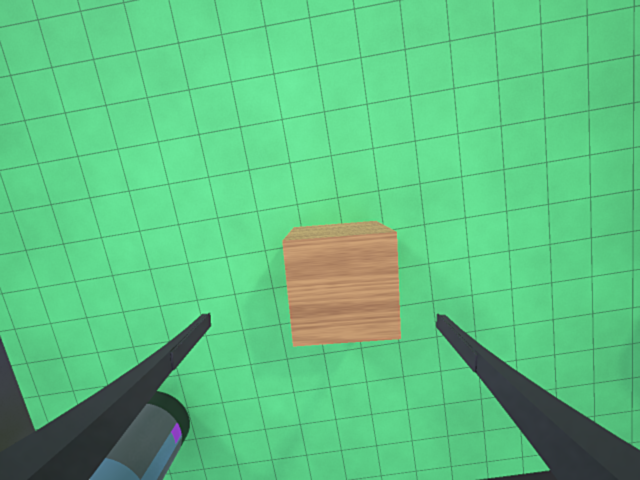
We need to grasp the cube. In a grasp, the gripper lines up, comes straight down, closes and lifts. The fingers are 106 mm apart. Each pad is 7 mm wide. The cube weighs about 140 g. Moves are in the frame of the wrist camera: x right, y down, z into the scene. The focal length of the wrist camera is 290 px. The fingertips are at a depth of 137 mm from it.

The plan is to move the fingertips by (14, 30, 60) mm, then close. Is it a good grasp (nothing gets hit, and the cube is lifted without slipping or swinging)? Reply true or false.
false
